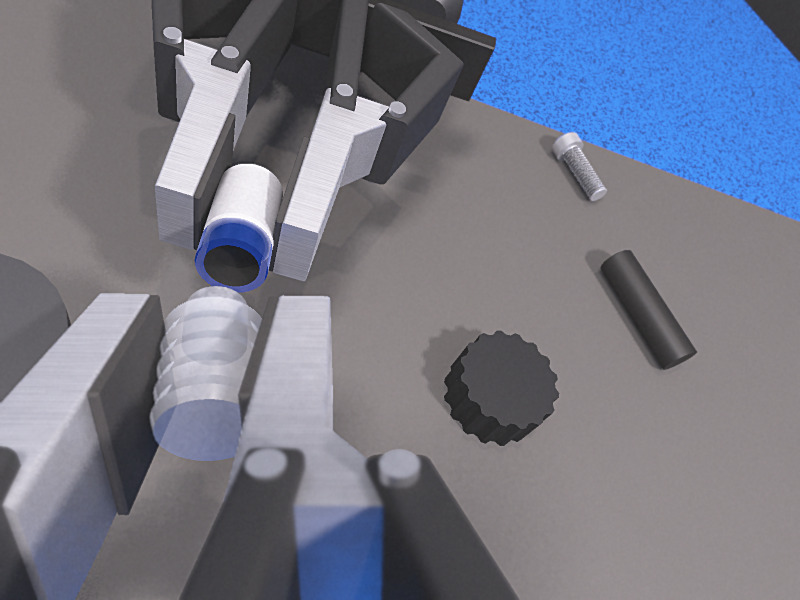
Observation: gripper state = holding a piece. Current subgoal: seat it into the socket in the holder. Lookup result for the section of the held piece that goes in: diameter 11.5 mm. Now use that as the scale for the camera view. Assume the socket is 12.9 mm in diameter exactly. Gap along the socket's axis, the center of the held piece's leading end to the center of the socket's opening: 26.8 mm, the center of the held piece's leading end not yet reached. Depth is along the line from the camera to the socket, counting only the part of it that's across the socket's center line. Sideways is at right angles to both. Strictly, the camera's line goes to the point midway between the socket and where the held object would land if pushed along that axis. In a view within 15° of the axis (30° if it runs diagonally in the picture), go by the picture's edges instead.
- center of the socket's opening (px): (231, 266)
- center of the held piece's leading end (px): (217, 307)
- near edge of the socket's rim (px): (236, 246)
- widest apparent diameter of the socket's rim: 56 px
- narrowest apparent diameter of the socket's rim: 40 px
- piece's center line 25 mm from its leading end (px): (210, 413)
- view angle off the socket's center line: 42.8 deg
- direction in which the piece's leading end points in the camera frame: [-0.15, -0.69, 0.71]
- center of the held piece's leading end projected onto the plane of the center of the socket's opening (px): (239, 222)

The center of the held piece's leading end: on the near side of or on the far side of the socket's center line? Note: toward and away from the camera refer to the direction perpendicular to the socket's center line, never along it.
near side

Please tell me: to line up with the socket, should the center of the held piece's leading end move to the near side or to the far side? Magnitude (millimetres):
far side, 13.5 mm

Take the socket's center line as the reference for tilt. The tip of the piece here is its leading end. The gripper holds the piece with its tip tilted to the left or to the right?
The tip is tilted to the left.
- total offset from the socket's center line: 13.6 mm
